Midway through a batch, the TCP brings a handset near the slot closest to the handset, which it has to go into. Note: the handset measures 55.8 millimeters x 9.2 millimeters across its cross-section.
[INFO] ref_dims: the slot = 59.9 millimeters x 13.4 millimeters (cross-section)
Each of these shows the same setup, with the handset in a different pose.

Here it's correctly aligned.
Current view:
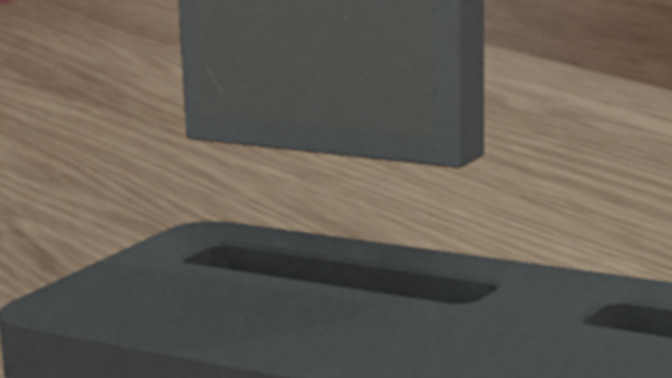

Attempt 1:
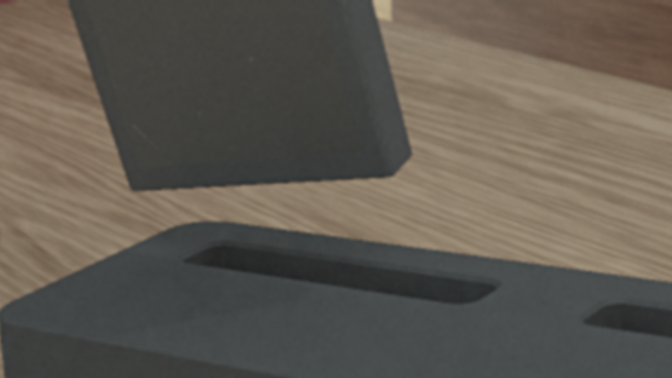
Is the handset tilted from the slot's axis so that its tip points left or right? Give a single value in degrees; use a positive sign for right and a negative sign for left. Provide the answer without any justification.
+13
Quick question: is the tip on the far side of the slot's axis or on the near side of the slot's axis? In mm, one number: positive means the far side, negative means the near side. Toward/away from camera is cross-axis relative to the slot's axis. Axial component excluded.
+9
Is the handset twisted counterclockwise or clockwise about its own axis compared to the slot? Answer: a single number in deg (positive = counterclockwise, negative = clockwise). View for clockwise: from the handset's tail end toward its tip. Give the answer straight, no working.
+3
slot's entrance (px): (333, 270)
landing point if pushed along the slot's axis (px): (270, 258)
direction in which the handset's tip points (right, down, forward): [0.31, 0.84, 0.45]
